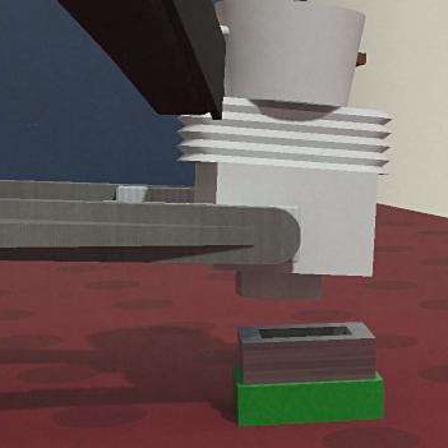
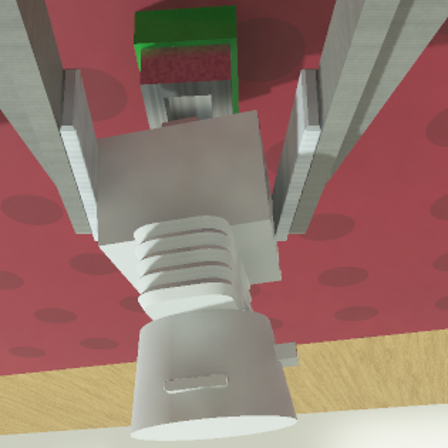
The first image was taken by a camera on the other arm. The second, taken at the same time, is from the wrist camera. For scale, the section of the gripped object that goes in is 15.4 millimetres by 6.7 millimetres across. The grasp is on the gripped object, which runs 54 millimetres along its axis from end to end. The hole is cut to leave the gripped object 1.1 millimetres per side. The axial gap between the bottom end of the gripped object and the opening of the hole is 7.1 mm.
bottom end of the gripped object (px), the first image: [277, 297]
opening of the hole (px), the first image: [305, 332]
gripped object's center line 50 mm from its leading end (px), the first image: [290, 34]
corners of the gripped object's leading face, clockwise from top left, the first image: [237, 294], [310, 296], [318, 299], [242, 297]
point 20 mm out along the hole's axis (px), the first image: [303, 230]
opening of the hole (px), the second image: [191, 125]
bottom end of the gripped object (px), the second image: [188, 140]
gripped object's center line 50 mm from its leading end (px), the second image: [211, 404]
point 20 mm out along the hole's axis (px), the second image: [190, 215]
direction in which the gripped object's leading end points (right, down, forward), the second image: [-0.08, -0.96, 0.26]
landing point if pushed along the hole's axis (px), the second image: [188, 108]
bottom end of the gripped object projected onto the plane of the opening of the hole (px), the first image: [278, 333]
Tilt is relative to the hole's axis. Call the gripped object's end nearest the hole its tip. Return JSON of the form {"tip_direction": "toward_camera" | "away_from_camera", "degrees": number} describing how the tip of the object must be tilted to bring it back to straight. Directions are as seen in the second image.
{"tip_direction": "away_from_camera", "degrees": 4}
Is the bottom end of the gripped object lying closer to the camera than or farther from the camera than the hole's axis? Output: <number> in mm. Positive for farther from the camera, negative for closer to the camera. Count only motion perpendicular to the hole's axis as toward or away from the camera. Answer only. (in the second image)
-5.1
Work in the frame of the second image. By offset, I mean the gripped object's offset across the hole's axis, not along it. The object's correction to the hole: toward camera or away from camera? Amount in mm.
Away from camera, 5.1 mm.
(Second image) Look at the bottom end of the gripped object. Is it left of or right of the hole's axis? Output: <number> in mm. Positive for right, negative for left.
-0.6
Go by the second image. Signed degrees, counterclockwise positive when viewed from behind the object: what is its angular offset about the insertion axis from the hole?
+6
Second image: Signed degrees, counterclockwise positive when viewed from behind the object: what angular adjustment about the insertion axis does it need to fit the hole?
-6
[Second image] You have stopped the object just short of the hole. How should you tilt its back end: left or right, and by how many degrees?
Left, 5°
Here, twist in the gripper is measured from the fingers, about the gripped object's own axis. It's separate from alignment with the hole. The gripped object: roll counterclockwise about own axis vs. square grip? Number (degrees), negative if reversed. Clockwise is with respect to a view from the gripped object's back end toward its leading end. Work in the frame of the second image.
11
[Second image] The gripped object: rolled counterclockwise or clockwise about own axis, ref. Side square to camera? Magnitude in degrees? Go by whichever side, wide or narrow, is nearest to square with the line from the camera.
counterclockwise, 9°
